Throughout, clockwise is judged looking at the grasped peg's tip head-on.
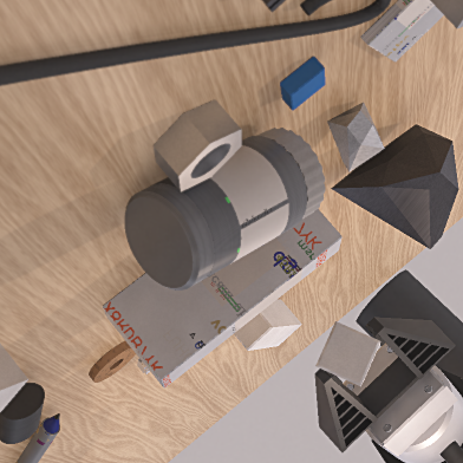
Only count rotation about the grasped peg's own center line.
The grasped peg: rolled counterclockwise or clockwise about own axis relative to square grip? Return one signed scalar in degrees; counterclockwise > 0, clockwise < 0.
23
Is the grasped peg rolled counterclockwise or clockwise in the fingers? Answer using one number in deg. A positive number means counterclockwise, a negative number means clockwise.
23
